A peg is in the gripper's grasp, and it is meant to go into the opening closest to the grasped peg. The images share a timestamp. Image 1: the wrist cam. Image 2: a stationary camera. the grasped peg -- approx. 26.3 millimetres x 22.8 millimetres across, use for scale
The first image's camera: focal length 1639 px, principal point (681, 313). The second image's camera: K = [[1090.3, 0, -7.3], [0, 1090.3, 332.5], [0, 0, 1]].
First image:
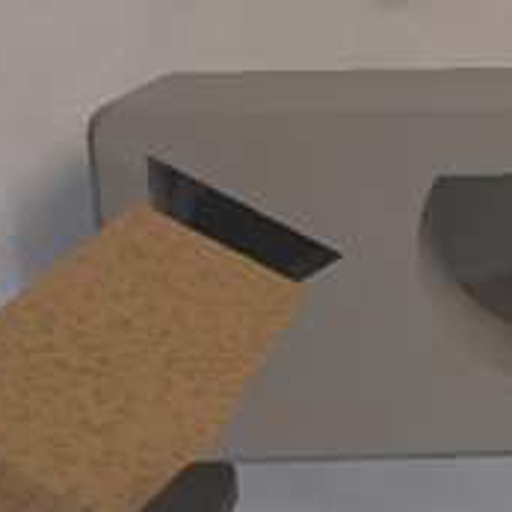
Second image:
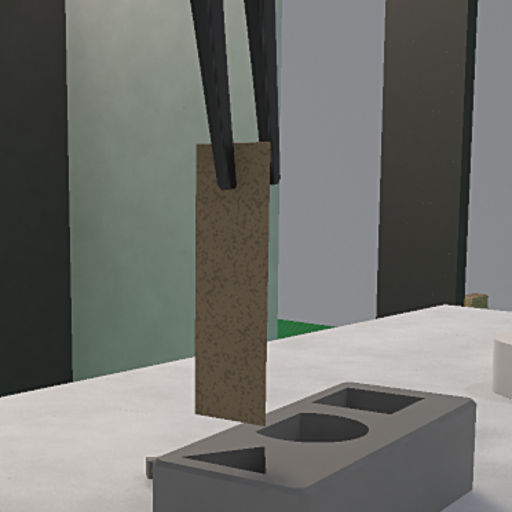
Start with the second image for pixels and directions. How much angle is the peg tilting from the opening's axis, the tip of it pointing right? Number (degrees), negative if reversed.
0
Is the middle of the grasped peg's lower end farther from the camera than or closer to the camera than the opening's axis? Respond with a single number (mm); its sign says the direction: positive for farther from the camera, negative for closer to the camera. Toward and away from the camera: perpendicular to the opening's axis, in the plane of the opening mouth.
-0.2
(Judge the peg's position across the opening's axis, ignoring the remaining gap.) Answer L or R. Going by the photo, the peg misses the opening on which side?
R
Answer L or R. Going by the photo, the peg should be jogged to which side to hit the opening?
L
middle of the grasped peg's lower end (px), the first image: (200, 291)
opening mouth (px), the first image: (218, 258)
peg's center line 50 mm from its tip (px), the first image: (102, 404)
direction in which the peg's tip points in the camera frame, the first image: [-0.06, -0.27, 0.96]
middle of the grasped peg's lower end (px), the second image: (241, 415)
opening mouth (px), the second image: (236, 458)
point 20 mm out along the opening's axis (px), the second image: (237, 400)
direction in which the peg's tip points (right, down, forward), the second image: [0.03, 0.98, 0.17]
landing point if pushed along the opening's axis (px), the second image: (240, 459)
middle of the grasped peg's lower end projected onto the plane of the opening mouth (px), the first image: (222, 266)
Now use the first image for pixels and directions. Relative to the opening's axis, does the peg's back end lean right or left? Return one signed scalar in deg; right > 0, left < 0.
0
